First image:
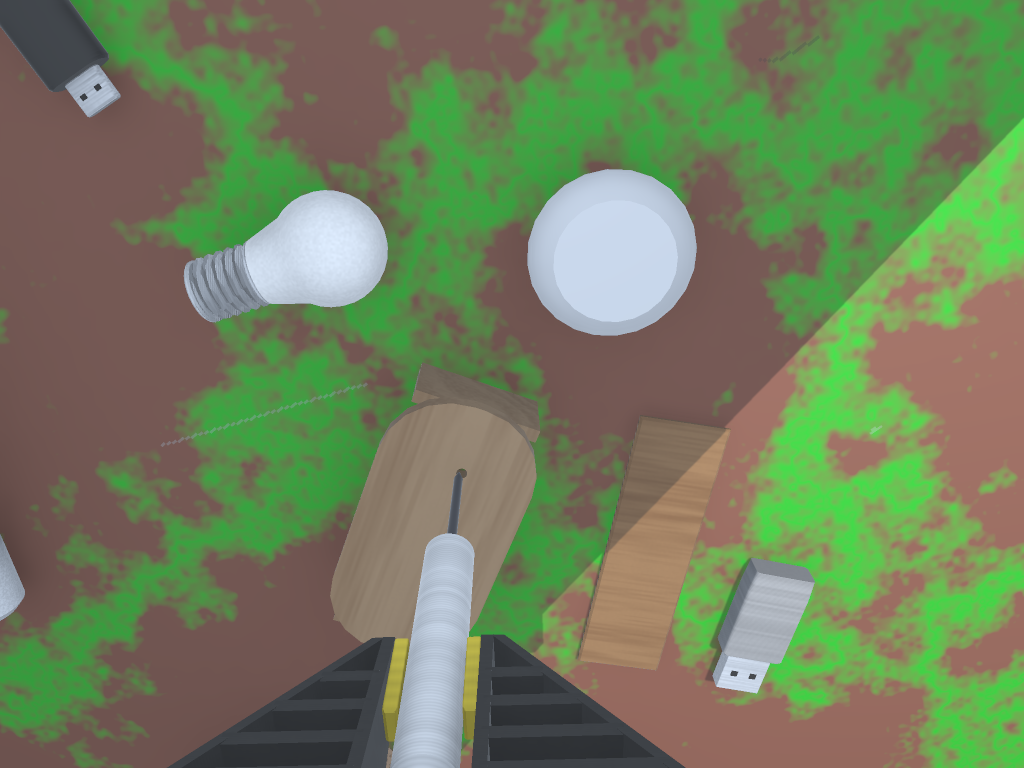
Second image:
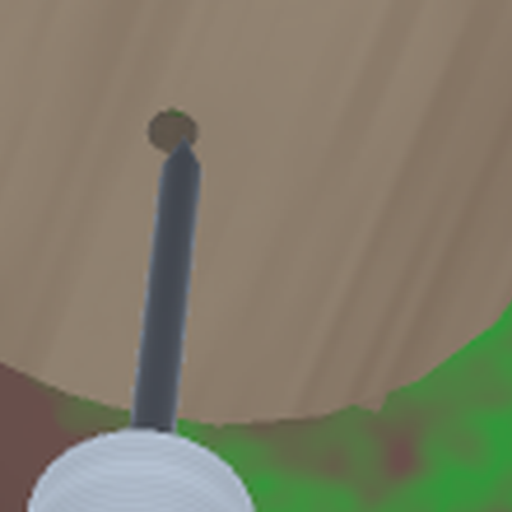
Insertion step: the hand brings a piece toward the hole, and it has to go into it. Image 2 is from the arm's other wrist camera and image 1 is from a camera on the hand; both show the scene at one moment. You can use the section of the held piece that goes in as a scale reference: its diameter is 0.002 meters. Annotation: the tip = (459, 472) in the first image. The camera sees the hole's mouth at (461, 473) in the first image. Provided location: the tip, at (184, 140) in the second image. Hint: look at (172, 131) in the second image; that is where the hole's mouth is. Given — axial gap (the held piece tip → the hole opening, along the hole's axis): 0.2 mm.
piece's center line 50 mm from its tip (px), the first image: (441, 628)
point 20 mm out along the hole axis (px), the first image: (457, 523)
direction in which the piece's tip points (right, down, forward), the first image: [0.00, -0.41, 0.91]
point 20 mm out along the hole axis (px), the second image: (140, 381)
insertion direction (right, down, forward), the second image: [0.01, -0.43, 0.90]
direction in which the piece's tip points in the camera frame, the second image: [0.00, -0.41, 0.91]
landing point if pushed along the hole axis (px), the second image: (184, 138)
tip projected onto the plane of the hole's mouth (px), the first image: (459, 472)
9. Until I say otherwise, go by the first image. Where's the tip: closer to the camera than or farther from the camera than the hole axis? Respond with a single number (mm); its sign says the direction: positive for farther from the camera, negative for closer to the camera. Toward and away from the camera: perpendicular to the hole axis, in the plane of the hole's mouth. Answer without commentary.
-0.3
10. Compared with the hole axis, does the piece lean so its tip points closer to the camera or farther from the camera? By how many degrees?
closer, 1°
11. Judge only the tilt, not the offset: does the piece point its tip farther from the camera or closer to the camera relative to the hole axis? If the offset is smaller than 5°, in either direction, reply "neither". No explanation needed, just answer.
neither
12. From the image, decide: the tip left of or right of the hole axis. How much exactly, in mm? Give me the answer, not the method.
left, 0.6 mm
